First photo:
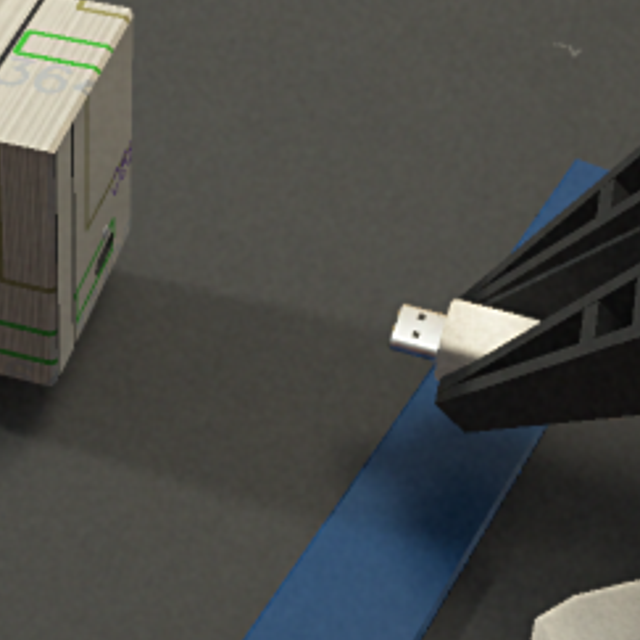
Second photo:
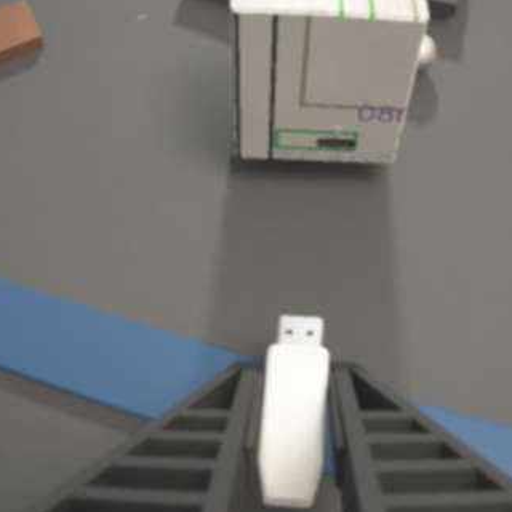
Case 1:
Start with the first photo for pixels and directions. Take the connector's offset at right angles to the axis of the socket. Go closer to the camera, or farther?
Farther.

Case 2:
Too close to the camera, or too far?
Too close.

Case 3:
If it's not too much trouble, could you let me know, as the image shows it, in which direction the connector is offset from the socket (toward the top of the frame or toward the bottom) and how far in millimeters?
Toward the bottom of the frame, 1.0 mm

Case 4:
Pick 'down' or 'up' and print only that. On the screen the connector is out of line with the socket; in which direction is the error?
down

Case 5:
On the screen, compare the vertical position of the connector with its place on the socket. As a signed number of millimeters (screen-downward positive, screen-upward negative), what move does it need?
-1.0 mm
